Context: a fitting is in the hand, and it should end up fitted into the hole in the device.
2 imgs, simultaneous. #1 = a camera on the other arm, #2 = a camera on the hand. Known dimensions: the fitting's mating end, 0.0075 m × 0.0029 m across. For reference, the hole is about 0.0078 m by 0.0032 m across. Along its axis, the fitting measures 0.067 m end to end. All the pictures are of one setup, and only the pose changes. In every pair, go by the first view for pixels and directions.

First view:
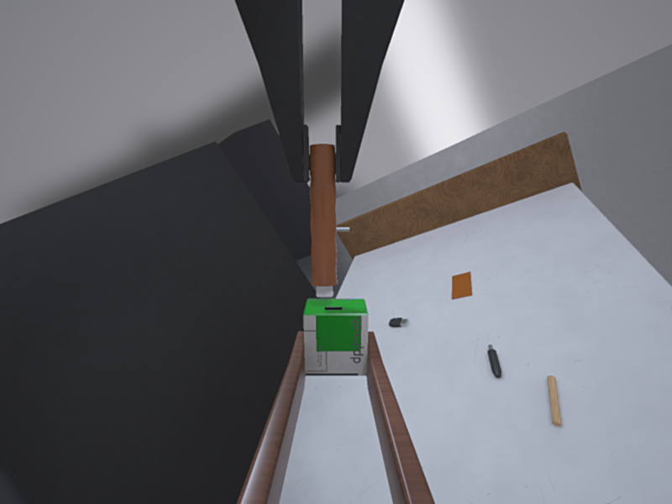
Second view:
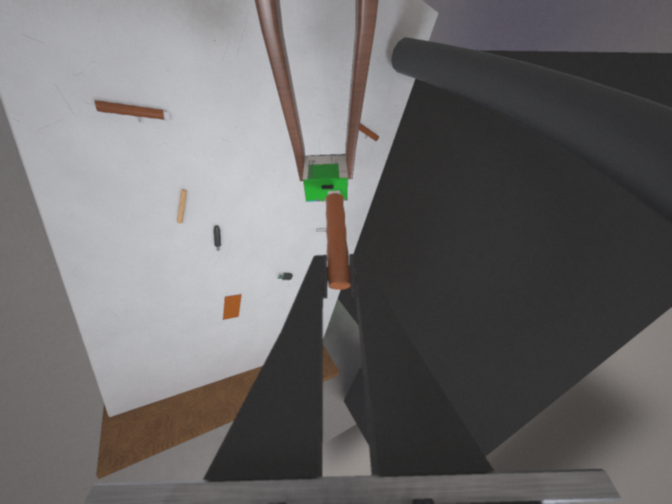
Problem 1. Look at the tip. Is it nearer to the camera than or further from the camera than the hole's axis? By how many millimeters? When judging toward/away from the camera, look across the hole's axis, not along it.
0 mm
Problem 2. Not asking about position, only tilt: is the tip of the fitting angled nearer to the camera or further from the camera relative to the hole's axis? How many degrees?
6 deg nearer
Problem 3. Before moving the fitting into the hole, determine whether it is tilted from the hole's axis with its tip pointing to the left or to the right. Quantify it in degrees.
0 deg
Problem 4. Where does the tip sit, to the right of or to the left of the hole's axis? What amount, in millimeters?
4 mm left
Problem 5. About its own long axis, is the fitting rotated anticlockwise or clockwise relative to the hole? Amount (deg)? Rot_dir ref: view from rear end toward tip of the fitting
0 deg
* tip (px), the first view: (324, 295)
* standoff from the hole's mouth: 6 mm

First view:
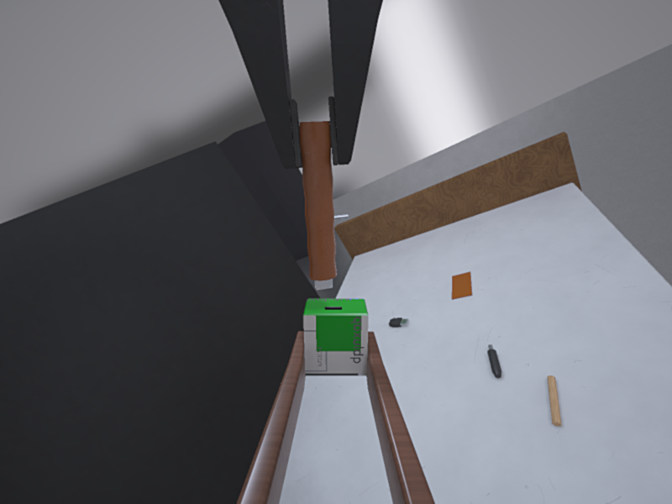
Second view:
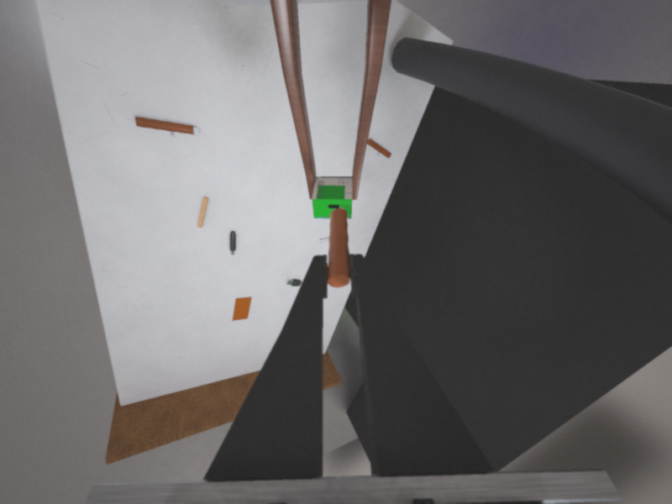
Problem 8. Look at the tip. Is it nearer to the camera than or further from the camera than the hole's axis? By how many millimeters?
6 mm nearer
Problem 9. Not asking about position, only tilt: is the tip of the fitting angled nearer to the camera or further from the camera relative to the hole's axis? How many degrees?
7 deg further
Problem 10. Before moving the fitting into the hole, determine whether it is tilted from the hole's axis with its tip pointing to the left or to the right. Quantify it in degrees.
2 deg right
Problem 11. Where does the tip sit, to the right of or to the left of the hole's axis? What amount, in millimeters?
4 mm left
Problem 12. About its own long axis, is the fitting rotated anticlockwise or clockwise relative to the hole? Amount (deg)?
14 deg anticlockwise
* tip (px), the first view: (323, 287)
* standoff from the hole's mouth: 13 mm

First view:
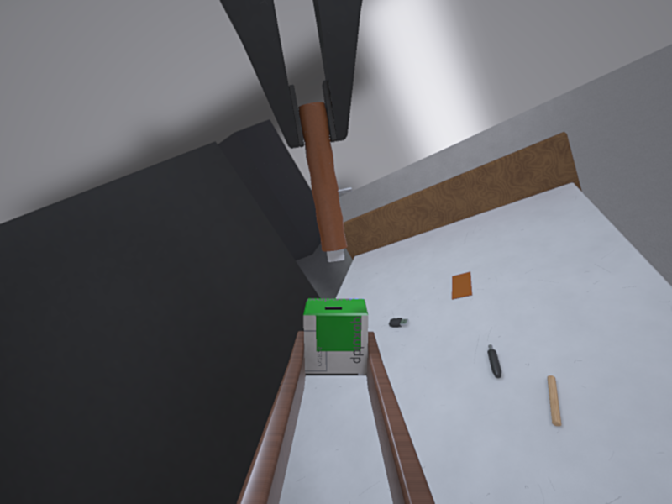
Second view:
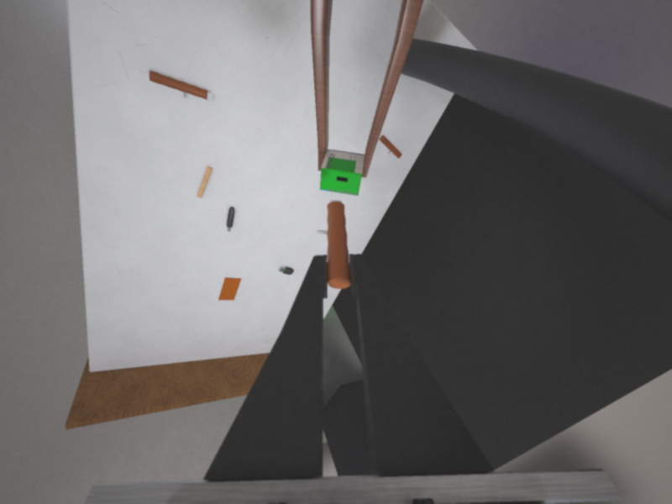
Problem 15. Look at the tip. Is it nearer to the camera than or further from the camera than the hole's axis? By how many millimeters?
4 mm further
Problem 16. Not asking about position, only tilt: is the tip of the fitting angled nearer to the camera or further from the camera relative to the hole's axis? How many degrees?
0 deg
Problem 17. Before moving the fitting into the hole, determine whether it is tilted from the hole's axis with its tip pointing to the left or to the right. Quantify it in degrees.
9 deg right
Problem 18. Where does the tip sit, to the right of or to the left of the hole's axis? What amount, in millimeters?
1 mm right
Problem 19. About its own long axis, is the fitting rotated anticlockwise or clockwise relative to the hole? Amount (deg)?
2 deg clockwise
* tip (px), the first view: (336, 260)
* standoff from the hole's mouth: 22 mm

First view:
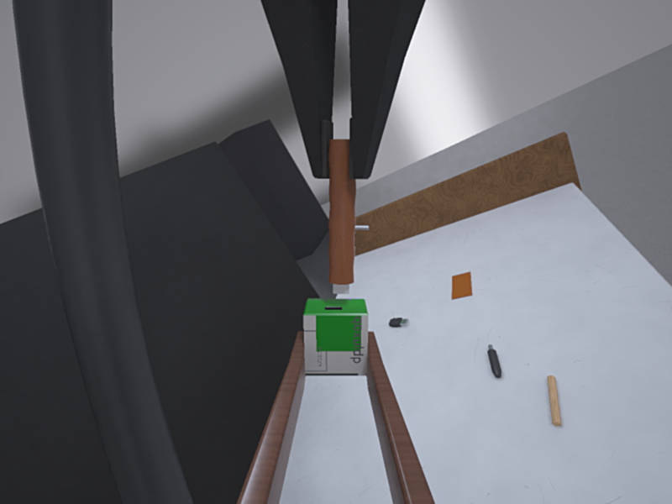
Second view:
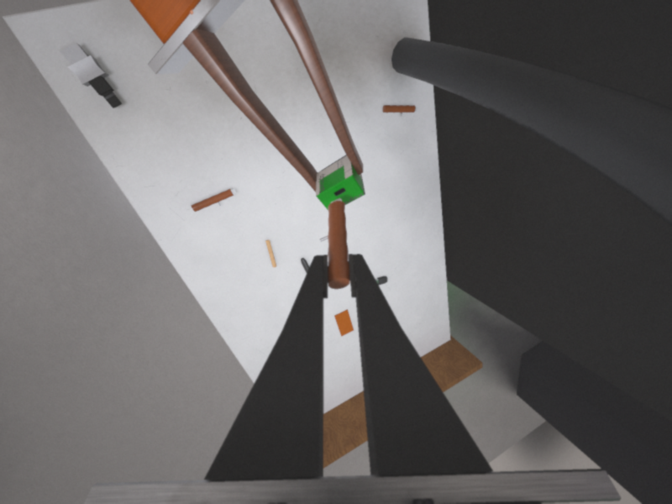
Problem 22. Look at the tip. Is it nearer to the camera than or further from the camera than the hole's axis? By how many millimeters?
1 mm further
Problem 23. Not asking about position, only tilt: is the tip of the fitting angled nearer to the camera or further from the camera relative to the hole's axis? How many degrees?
0 deg
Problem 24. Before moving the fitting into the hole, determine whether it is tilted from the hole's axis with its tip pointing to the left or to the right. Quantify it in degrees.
0 deg
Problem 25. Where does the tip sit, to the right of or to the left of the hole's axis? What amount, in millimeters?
4 mm right
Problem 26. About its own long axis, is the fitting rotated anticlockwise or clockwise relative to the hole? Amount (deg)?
4 deg clockwise
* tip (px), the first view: (341, 292)
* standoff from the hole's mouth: 7 mm

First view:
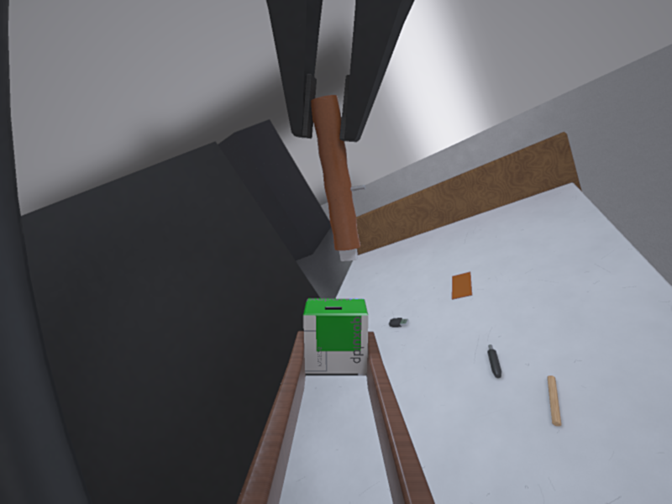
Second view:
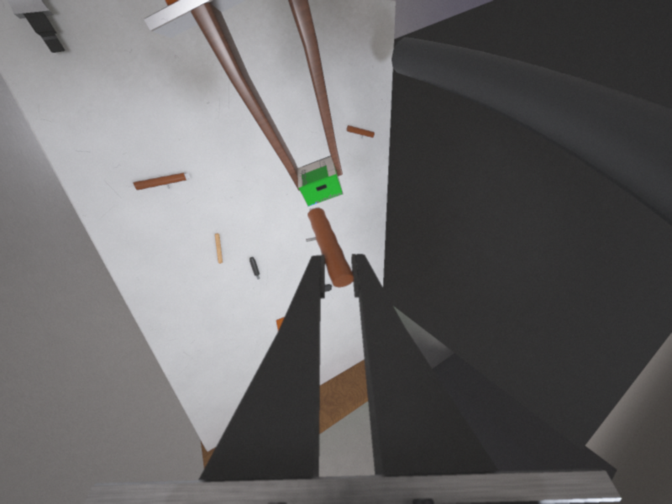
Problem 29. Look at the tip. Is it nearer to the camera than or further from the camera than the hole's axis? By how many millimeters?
0 mm
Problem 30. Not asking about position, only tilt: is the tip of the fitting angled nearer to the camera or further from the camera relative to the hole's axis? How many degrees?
0 deg
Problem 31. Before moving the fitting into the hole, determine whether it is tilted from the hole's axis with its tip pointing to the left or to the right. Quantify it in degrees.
9 deg right
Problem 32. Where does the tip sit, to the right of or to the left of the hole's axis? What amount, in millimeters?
7 mm right
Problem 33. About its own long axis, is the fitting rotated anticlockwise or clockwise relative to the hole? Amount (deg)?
17 deg clockwise
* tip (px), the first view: (349, 259)
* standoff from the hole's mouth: 23 mm

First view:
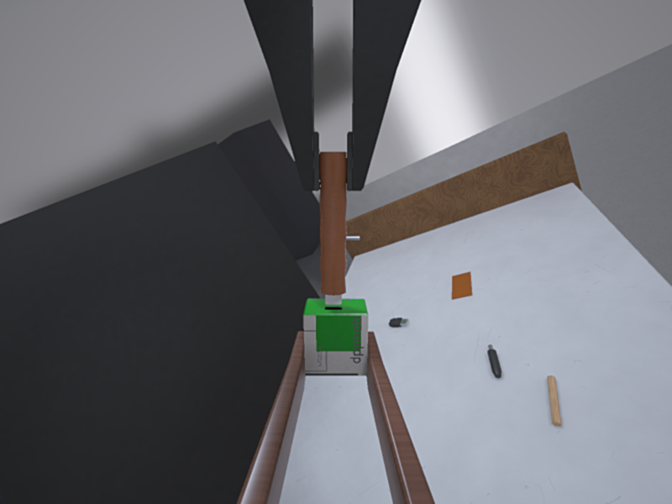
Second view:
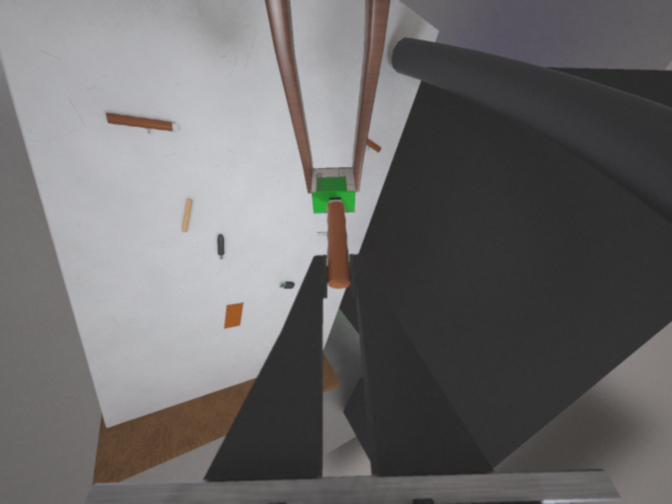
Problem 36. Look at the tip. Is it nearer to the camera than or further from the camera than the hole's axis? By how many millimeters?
0 mm
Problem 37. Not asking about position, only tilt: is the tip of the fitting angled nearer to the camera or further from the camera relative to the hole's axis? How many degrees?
0 deg
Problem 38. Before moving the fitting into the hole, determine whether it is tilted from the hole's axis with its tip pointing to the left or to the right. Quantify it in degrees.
0 deg
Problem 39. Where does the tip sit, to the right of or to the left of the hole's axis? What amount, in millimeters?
0 mm
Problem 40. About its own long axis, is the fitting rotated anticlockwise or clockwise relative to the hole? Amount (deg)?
0 deg
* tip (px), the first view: (333, 303)
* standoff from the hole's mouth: 3 mm
